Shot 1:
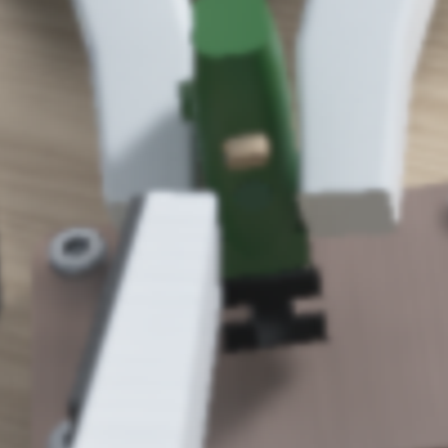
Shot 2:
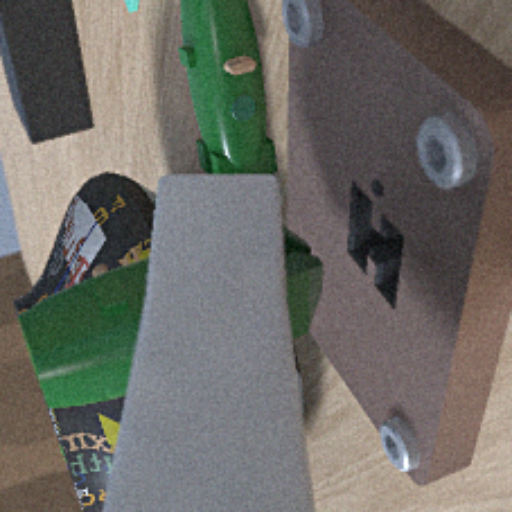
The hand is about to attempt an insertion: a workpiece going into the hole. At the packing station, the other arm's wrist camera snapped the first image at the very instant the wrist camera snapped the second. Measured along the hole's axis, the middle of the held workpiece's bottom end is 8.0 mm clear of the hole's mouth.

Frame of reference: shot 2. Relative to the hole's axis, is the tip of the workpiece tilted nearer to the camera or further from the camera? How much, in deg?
0°

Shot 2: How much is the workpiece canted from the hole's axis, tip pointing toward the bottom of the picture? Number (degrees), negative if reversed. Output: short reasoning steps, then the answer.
Tip at (314, 266)
30 mm back along its center line: (68, 349)
If it were straight, that would be at (68, 349)
The difference has a component of 0.5 px toward the top of the picture
At about 9.19 px/mm, that's 0.5 / 9.19 = 0.1 mm
Its back end leans asin(0.1 / 30) = 0° that way
Final answer: 0

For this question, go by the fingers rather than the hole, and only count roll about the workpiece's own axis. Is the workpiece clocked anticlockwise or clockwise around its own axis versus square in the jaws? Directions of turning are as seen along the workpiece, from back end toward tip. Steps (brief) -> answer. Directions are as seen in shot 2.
Across its tip, its midline runs from (305, 255) to (323, 277)
Square in the fingers, that would run from (305, 253) to (322, 279)
So it's rolled about 6° anticlockwise
Final answer: Anticlockwise

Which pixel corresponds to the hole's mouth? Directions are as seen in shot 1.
(272, 309)

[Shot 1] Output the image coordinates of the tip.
(265, 259)

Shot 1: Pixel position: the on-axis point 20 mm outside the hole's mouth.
(252, 180)

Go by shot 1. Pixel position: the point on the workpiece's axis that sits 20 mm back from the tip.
(245, 125)

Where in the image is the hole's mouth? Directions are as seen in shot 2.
(373, 245)

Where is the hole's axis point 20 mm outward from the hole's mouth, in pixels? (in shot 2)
(220, 297)

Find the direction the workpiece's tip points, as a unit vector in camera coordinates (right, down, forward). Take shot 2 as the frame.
[0.91, -0.31, 0.26]

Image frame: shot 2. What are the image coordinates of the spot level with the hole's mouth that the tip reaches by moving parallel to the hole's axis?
(373, 246)

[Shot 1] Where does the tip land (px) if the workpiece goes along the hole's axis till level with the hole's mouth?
(273, 309)
